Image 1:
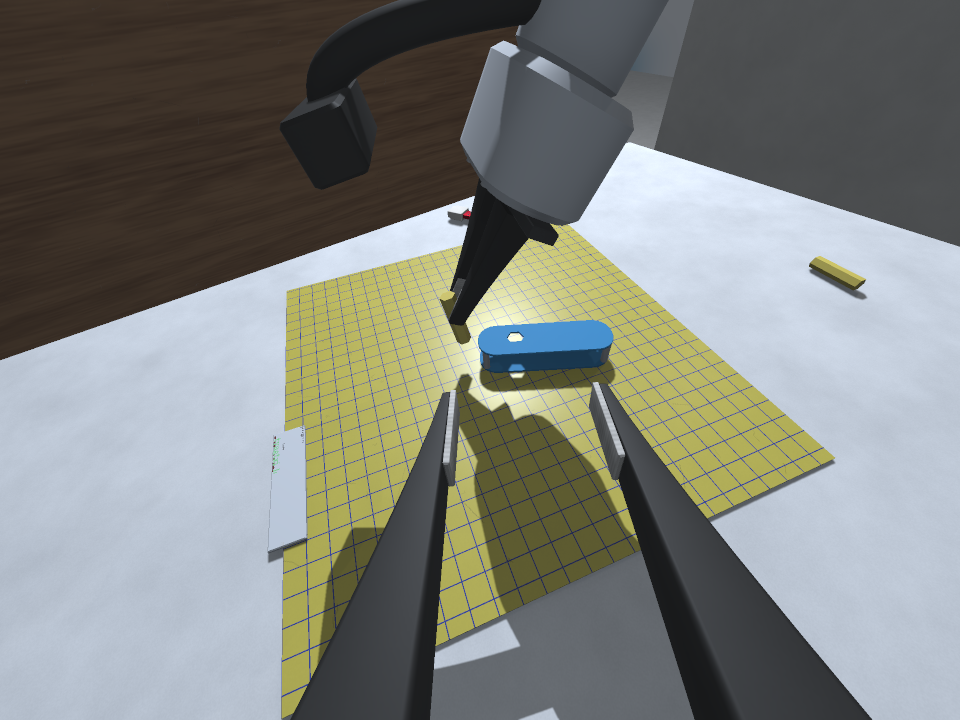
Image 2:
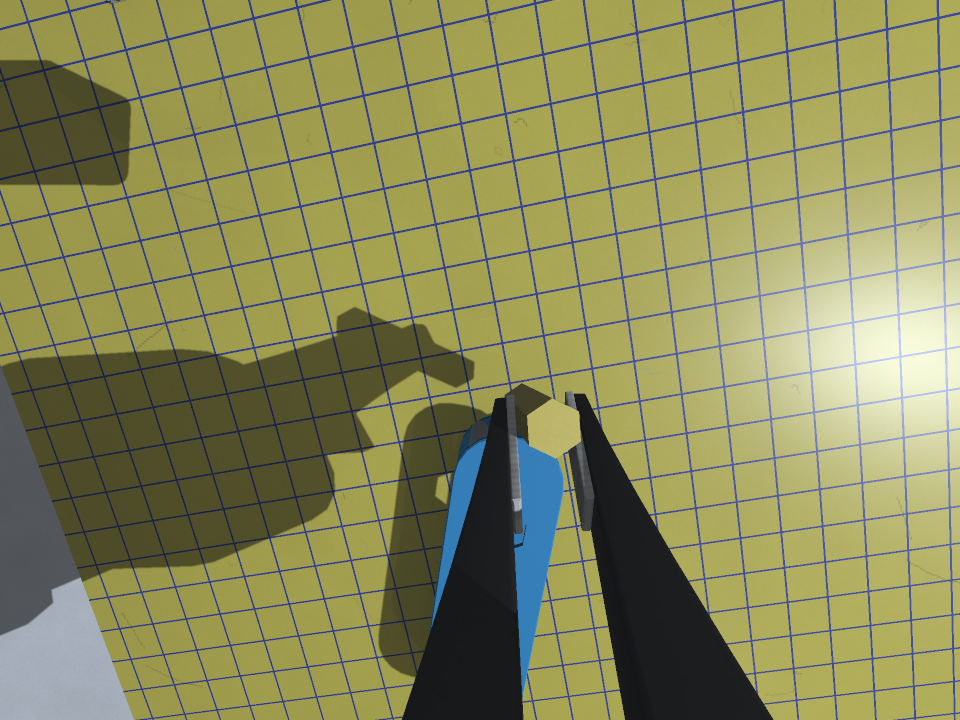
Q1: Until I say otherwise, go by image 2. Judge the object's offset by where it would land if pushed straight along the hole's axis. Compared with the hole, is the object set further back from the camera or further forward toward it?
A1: Further forward

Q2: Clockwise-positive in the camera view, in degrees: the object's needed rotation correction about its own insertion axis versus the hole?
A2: 13°

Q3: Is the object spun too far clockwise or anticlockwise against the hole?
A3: anticlockwise

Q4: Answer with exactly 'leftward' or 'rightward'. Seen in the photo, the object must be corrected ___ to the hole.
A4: leftward

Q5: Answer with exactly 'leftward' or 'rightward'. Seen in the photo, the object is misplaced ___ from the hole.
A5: rightward

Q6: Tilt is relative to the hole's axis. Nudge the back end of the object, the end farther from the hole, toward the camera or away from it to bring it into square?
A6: Away from it

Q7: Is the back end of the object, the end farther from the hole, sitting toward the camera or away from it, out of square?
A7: Toward the camera

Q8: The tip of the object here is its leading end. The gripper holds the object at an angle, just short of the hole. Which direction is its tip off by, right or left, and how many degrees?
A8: Left, 6 degrees

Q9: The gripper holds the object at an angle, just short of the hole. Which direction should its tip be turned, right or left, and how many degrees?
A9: Right, 6 degrees
